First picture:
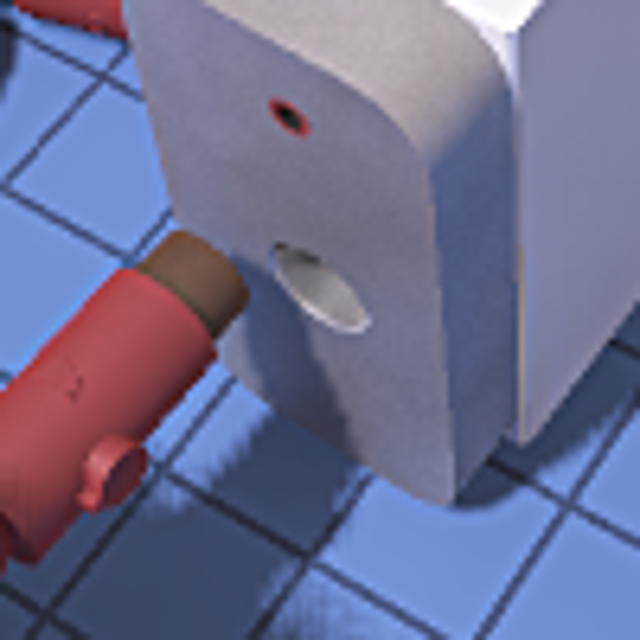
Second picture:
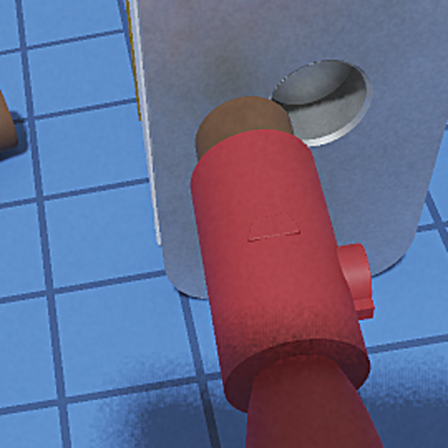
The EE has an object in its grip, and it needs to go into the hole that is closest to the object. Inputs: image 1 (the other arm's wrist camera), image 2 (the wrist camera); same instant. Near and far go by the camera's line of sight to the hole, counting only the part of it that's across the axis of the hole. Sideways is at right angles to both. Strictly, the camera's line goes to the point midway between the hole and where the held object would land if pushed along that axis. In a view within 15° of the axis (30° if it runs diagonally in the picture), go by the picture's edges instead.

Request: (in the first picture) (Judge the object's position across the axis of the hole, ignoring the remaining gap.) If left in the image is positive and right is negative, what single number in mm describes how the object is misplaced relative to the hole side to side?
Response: +13 mm
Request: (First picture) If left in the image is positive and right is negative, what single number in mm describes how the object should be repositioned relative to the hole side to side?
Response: -13 mm
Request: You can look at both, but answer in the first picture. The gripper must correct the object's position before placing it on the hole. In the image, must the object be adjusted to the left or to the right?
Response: To the right
